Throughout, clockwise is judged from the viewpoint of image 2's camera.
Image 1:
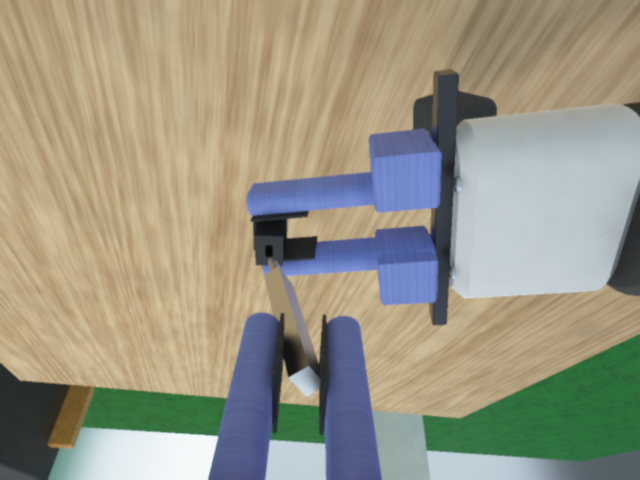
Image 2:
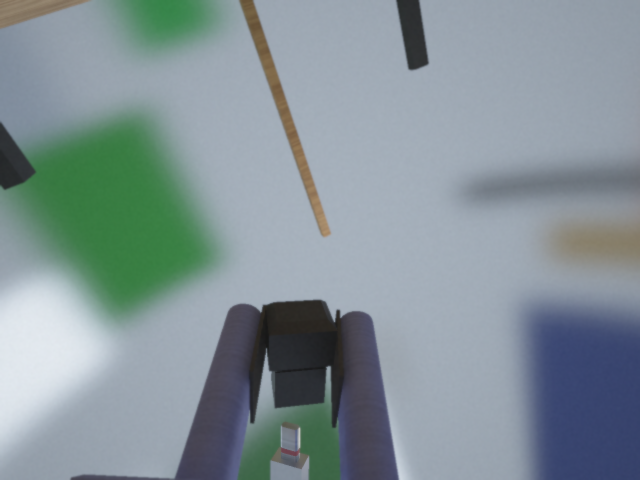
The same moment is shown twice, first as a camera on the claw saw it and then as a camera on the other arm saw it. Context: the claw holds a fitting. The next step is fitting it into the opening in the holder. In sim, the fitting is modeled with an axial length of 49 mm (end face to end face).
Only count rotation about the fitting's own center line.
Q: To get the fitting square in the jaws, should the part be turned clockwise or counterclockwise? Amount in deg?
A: 31° counterclockwise
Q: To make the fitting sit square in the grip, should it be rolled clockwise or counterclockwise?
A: counterclockwise
